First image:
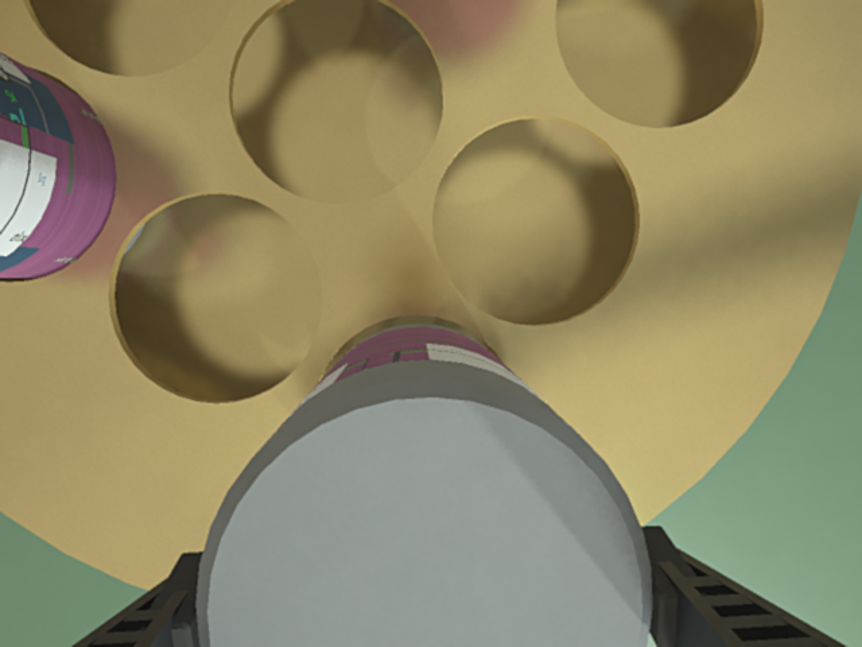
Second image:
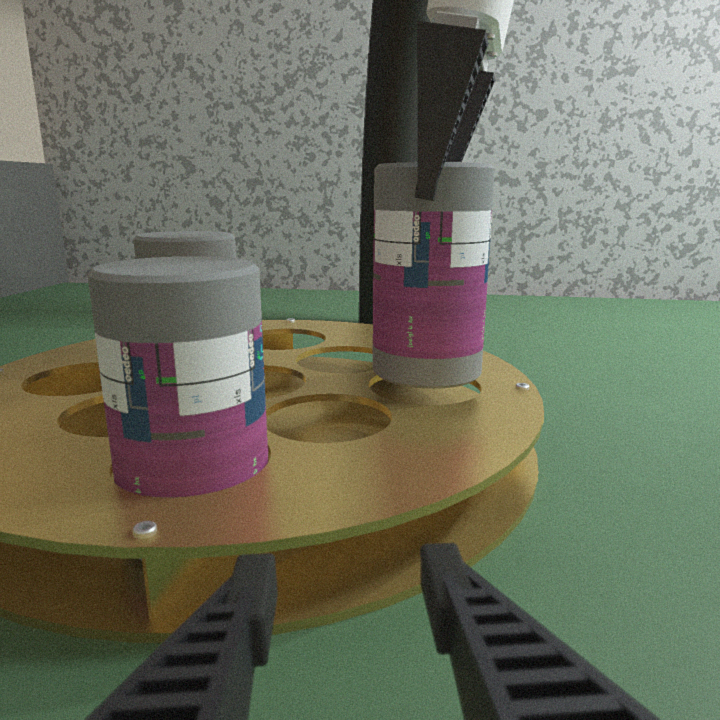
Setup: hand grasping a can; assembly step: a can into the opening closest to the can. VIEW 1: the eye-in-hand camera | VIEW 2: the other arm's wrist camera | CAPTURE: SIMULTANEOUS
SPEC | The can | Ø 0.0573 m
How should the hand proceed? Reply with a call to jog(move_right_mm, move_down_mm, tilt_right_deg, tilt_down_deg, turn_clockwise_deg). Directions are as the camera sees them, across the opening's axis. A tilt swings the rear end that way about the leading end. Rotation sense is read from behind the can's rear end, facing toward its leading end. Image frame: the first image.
jog(-0.7, -0.6, 0, 0, 0)
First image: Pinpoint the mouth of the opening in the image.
(416, 418)
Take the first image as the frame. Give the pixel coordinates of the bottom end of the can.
(419, 425)
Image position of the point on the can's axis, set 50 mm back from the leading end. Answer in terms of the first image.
(421, 479)
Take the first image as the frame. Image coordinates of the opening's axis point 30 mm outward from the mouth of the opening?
(416, 443)
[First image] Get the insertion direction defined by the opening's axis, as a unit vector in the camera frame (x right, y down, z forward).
[-0.04, -0.06, 1.00]
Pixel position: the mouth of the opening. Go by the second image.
(424, 384)
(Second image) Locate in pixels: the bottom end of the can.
(426, 372)
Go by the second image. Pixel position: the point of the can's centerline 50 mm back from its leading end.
(429, 277)
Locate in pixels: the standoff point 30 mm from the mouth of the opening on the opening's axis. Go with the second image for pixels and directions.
(426, 330)
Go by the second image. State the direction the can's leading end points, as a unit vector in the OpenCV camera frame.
[0.00, 0.96, 0.28]
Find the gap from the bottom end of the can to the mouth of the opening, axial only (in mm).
6.9 mm
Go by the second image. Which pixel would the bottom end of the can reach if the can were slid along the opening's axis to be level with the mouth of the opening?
(425, 384)
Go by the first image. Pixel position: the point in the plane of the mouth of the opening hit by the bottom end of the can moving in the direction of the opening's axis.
(418, 420)
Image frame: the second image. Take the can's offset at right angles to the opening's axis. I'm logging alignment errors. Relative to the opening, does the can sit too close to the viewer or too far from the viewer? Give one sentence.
It sits too far from the viewer.
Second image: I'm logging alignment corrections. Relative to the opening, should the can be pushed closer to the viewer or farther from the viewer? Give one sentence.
It should be pushed closer to the viewer.
